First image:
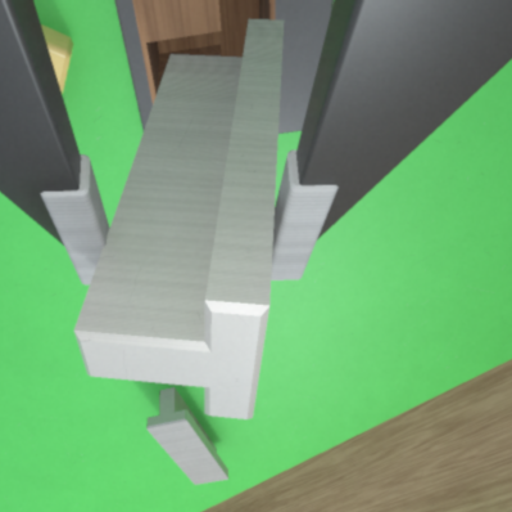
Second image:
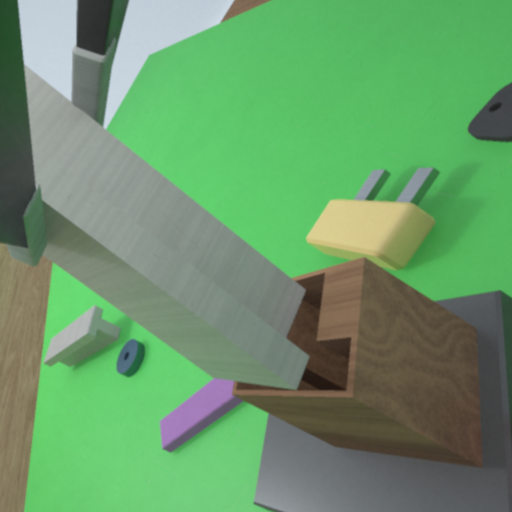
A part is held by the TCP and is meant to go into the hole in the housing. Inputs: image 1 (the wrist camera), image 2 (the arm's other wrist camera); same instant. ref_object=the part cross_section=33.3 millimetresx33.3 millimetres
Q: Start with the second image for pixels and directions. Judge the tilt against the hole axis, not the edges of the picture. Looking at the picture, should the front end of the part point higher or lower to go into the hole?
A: higher

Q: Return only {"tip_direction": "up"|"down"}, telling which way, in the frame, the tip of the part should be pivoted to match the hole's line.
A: {"tip_direction": "up"}

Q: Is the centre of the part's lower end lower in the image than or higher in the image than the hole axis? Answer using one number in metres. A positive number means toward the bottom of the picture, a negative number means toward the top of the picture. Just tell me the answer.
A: 0.0047

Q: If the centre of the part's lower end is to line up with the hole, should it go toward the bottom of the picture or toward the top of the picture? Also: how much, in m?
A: up, 0.0047 m

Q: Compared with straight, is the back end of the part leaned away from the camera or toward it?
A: Away from the camera

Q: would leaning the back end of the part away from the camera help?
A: no

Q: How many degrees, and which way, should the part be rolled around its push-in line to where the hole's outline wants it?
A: 7° counterclockwise.

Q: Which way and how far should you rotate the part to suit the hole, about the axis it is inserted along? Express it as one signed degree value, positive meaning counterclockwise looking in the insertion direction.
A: +7°
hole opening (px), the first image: (210, 64)
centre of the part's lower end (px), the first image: (224, 77)
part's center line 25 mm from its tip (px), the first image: (216, 117)
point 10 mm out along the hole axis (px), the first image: (211, 78)
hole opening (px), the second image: (292, 331)
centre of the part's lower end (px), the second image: (272, 338)
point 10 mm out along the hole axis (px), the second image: (267, 317)
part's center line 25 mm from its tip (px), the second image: (212, 292)
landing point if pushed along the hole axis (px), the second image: (283, 344)
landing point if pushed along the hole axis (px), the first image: (223, 70)
